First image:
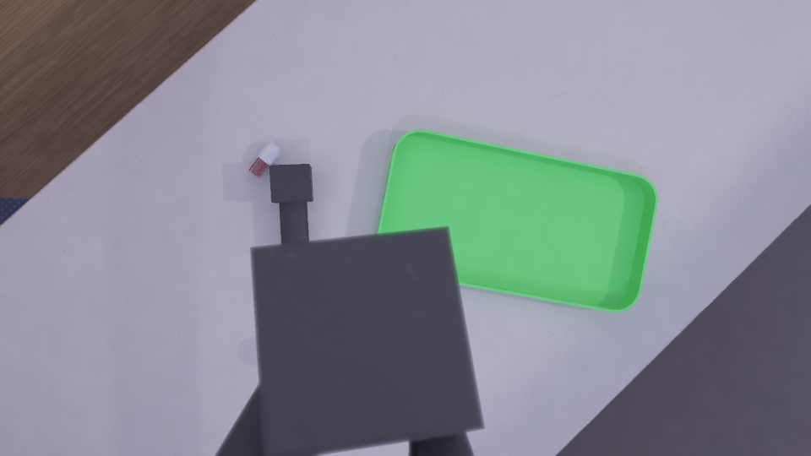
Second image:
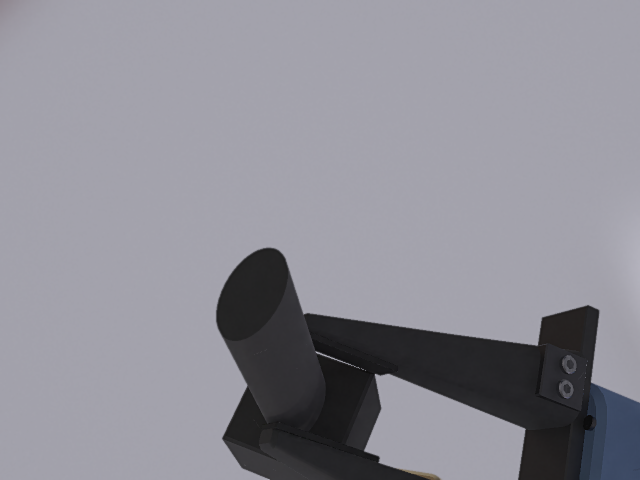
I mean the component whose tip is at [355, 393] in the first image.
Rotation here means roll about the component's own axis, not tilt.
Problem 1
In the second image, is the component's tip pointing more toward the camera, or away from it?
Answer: toward
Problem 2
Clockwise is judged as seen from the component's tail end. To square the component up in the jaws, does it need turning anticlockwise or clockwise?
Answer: clockwise
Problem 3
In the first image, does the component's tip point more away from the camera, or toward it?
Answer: away
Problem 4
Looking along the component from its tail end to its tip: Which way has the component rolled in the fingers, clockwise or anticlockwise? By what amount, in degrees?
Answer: anticlockwise, 9 degrees
